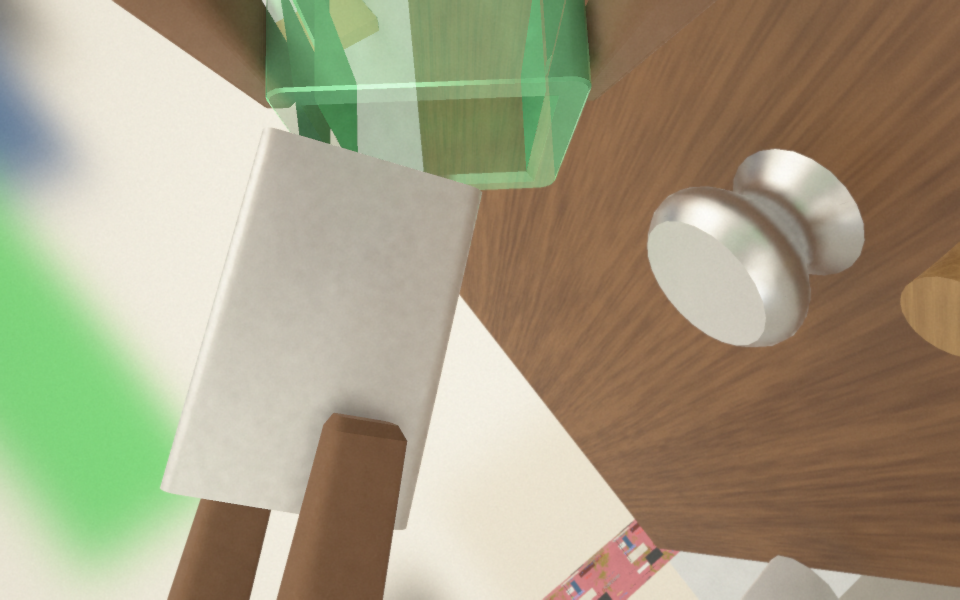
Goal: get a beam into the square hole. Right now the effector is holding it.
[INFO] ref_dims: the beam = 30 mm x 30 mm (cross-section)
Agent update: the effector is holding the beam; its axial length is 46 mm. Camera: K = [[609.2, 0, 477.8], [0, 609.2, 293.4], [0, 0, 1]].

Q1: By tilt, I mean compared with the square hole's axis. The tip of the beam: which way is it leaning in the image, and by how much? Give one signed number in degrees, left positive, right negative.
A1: -15°

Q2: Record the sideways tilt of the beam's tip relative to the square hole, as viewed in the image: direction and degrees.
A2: Right, 15°

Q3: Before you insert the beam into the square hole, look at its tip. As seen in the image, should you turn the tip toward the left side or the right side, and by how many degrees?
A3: The left side, 15 degrees

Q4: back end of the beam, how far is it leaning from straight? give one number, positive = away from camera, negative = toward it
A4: +2°

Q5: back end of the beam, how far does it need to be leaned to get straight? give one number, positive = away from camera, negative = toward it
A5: -2°

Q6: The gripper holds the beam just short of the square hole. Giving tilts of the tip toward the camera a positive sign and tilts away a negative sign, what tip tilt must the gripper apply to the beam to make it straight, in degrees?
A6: -2°

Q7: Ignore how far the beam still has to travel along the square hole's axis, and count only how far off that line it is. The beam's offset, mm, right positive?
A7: -10.7 mm

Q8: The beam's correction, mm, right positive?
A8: 10.7 mm
